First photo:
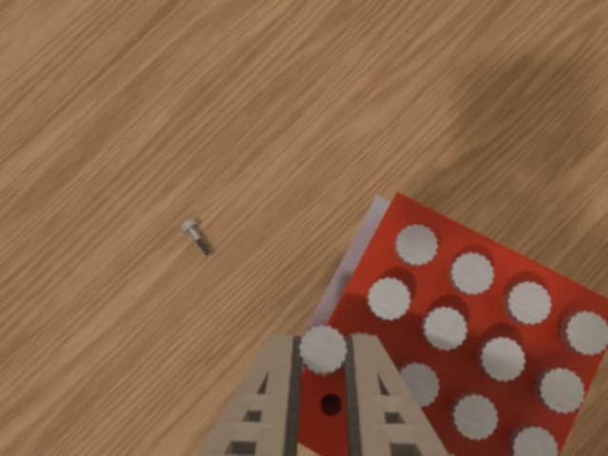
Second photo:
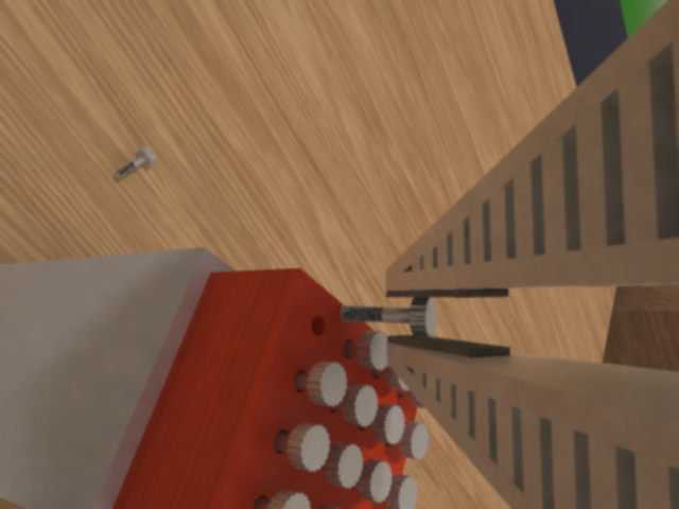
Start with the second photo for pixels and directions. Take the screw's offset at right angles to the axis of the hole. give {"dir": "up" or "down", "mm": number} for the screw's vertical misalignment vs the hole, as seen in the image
{"dir": "up", "mm": 2.4}
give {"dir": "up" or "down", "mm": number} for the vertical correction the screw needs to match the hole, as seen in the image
{"dir": "down", "mm": 2.4}
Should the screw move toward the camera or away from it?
toward
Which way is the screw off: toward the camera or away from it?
Away from the camera, 6.9 mm.
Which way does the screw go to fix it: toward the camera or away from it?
Toward the camera, 6.9 mm.
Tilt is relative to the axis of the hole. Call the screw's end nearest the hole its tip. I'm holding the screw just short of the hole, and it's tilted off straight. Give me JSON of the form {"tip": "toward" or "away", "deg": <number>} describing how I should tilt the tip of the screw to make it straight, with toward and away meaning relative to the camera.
{"tip": "away", "deg": 12}
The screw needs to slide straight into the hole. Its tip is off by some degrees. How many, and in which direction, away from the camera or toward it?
12 degrees, toward the camera.
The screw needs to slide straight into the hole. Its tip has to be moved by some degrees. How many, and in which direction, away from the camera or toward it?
12 degrees, away from the camera.
